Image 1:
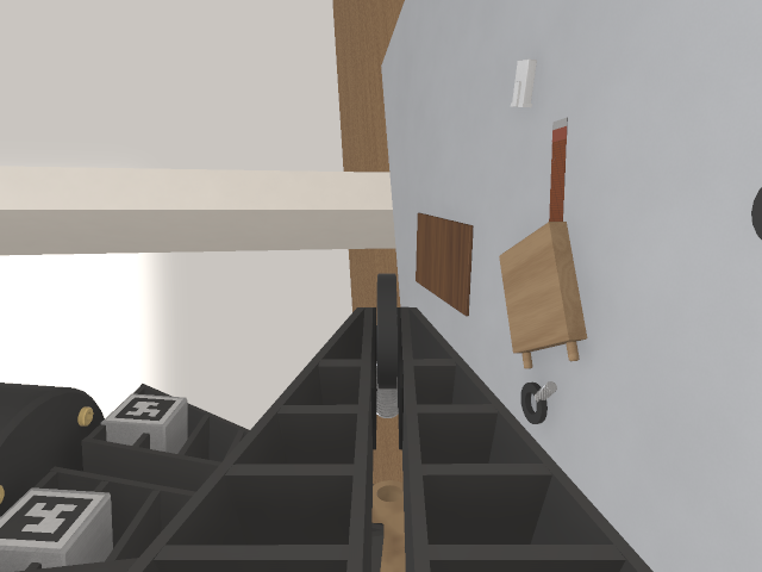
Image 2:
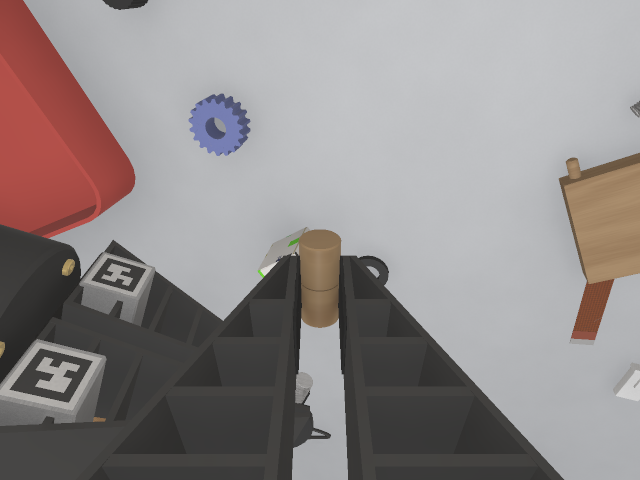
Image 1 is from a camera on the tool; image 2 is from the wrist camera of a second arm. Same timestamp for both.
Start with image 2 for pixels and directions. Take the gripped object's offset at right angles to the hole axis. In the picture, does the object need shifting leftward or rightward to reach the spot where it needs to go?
It needs shifting rightward.
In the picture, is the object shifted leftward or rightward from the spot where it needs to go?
It's shifted leftward.
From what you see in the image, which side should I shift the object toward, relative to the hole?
The right
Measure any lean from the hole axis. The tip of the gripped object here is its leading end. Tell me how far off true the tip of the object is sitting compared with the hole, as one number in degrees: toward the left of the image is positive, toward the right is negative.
-22.3°
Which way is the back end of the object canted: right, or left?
It's canted left.
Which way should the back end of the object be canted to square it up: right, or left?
It should be canted right.
